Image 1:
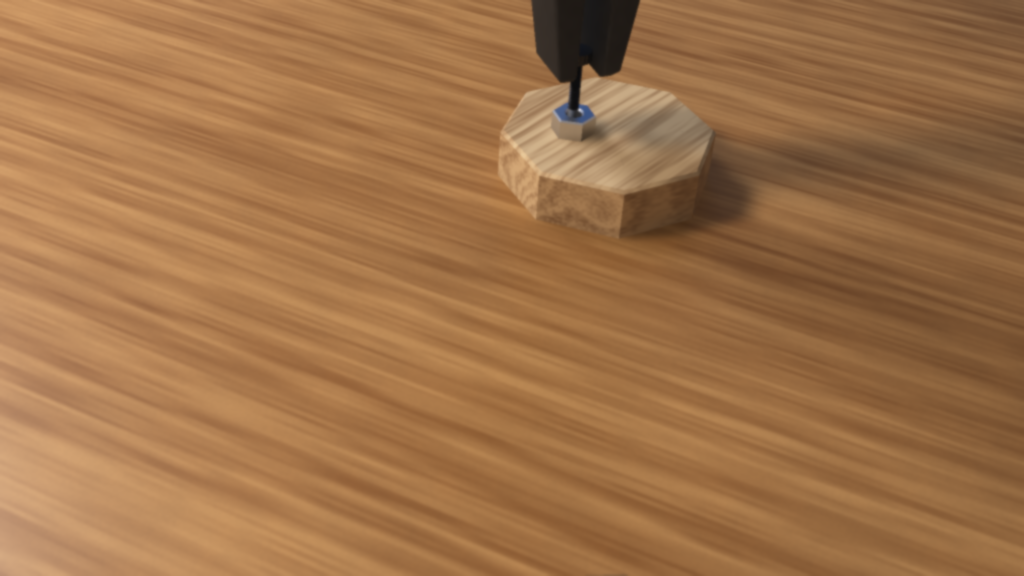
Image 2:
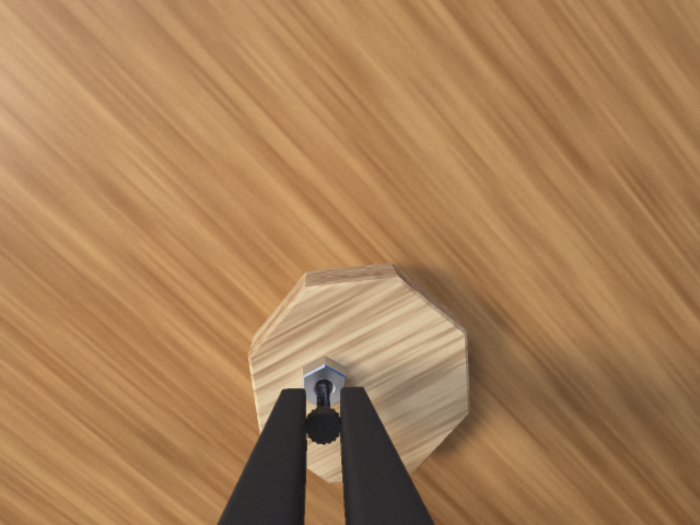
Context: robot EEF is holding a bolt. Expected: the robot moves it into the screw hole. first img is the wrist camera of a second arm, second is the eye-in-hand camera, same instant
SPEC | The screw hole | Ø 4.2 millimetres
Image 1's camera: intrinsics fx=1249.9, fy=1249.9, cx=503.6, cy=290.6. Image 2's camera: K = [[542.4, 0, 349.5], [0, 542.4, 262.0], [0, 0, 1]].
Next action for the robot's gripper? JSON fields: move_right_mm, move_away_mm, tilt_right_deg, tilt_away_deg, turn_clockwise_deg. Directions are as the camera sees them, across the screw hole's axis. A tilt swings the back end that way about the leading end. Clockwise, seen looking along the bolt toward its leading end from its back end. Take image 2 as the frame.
{"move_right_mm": 0.2, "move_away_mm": 0.4, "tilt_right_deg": 0, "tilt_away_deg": 0, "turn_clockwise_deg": 0}
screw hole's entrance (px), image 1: [574, 112]
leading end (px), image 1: [573, 108]
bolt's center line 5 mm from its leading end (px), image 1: [574, 91]
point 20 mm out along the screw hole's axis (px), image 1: [580, 43]
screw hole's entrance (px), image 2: [324, 388]
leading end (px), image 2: [323, 389]
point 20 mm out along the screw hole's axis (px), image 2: [325, 436]
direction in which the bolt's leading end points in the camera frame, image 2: [-0.05, -0.25, 0.97]
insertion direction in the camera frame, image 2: [-0.05, -0.25, 0.97]
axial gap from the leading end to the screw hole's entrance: 1.2 mm
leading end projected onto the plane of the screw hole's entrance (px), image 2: [323, 386]
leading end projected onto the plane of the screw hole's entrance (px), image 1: [572, 112]
